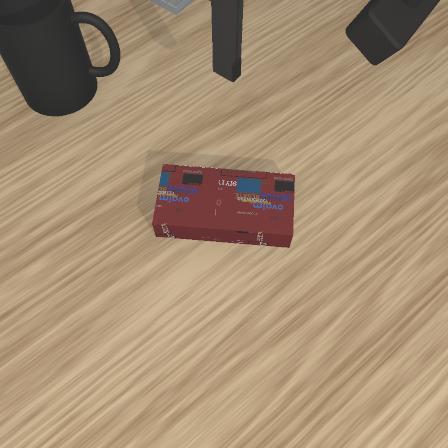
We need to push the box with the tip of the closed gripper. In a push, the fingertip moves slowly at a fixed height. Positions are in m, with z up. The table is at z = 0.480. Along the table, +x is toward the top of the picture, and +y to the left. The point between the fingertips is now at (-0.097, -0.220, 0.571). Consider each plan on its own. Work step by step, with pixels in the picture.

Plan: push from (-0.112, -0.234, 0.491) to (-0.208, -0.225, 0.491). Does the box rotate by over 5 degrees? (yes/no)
Center of mass: (225, 205)
Path: (240, 144) to (232, 230)
Looking along the push, its line passes 0.009 m left of the center of mass.
Pushing on the left turns it clockwise.
Answer: yes

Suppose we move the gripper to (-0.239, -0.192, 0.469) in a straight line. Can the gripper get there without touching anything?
Path of the gripper's tip: (226, 73) to (196, 271)
Height above the table: 0.091 m to -0.011 m
After 0.113 m, a finger hits the box at (198, 195).
Answer: No
